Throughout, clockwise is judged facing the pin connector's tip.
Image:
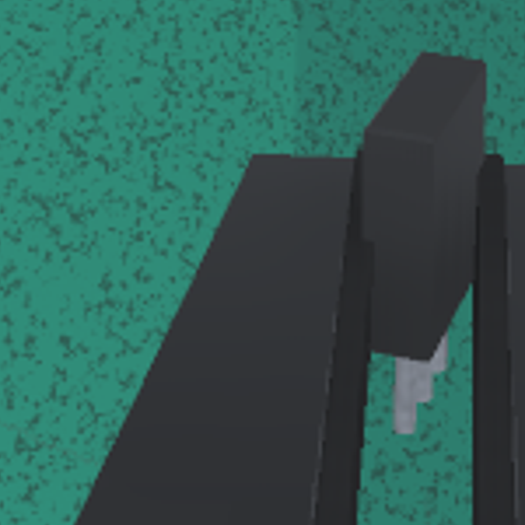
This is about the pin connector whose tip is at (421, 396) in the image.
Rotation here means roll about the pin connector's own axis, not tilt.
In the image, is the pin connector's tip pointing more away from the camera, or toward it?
Away
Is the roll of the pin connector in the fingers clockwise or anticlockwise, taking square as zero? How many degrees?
Anticlockwise, 15.9 deg
